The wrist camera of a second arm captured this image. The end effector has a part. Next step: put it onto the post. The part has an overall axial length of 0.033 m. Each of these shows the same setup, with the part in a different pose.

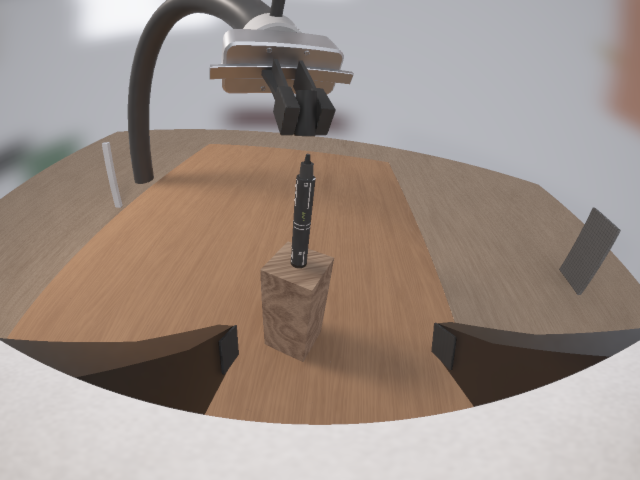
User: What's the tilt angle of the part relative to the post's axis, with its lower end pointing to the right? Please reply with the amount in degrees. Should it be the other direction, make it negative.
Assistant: 3

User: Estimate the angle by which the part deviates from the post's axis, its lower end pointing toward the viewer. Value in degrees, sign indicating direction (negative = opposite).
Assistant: 12
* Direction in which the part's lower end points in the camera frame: [-0.04, 0.92, 0.40]

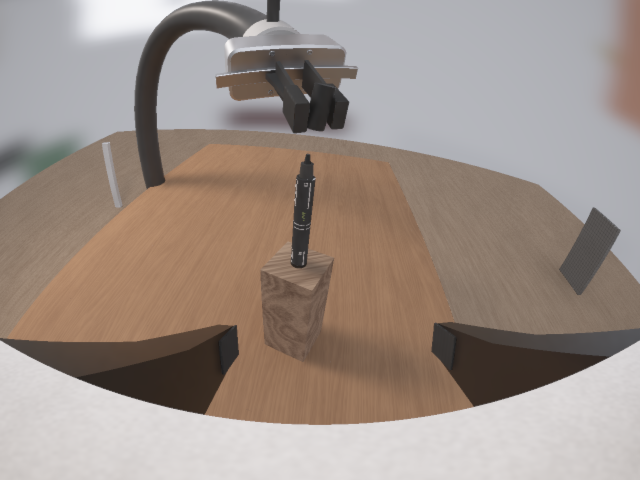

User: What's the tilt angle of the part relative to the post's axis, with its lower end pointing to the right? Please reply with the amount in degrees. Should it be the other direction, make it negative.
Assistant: -8

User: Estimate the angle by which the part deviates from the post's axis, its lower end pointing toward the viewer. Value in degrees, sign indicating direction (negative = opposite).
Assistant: -1
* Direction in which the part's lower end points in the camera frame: [-0.24, 0.78, 0.57]

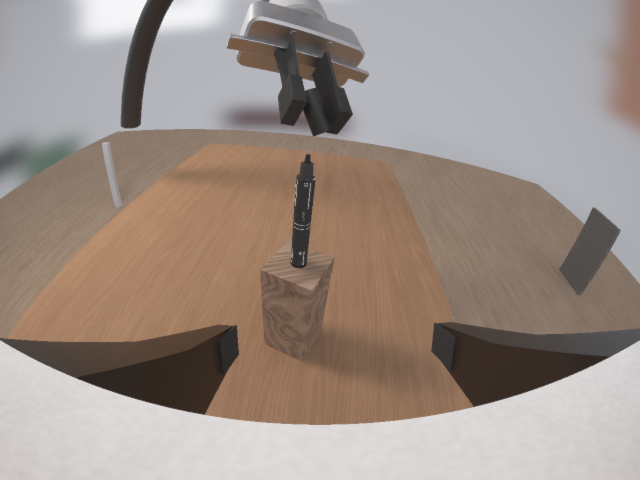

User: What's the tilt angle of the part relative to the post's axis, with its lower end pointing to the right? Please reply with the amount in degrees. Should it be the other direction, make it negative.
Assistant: 27

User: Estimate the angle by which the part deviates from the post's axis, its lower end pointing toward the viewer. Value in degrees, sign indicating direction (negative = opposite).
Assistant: 11
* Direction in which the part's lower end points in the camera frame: [0.35, 0.86, 0.38]
